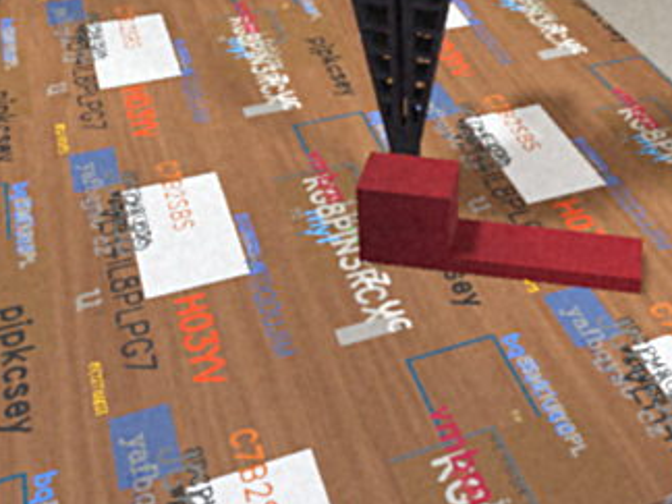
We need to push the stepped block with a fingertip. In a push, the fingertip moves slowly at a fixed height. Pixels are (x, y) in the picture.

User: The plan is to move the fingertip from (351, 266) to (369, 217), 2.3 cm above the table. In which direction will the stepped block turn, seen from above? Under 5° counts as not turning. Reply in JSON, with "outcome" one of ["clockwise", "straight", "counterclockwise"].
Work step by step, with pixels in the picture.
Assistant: In the picture, it goes mostly up.
The center of mass is at (451, 225). Projected to the push's height, it's at (452, 218).
The push's line passes left of the center of mass.
Pushing up, left of the center of mass, turns it clockwise.
Answer: {"outcome": "clockwise"}
